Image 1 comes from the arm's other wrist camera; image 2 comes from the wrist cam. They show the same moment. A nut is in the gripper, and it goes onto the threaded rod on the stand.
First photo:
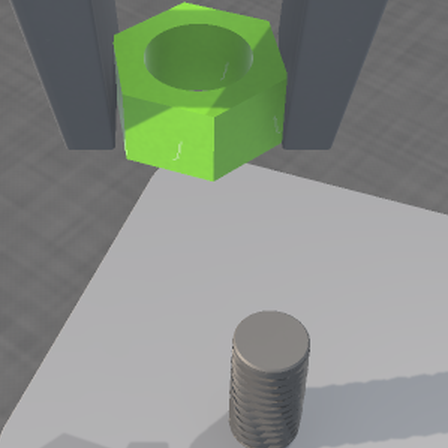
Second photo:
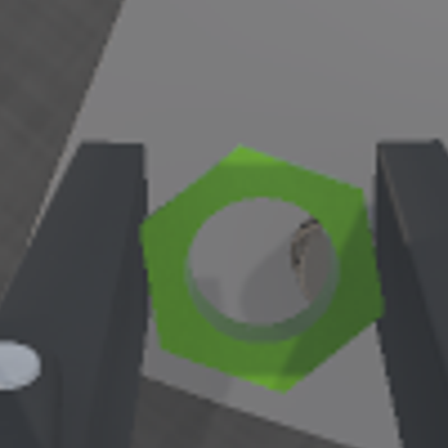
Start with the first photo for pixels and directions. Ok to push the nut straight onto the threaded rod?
Not yet. Shift the nut 1.1 cm right and 0.5 cm to the near side. Then slide it straight on.
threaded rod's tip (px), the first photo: (271, 339)
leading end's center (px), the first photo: (198, 122)
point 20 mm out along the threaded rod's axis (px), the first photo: (279, 249)
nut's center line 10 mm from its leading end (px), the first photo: (198, 57)
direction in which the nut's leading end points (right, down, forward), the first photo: [0.00, 0.66, 0.75]
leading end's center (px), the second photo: (260, 258)
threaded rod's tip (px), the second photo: (345, 270)
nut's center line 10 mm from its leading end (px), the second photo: (262, 270)
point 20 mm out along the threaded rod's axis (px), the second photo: (361, 292)
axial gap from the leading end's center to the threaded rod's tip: 3.7 cm
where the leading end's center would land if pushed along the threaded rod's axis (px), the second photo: (255, 224)
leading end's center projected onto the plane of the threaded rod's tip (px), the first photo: (198, 308)

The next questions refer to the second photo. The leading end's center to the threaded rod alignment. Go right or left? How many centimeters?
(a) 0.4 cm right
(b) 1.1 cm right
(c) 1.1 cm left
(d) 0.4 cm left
b

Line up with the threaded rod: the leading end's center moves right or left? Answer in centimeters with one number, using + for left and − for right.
-1.1
